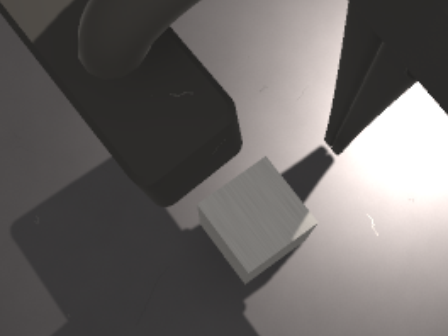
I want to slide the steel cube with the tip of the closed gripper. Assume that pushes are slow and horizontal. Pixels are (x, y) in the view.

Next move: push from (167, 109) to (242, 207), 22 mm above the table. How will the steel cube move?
It slides along with almost no turn.
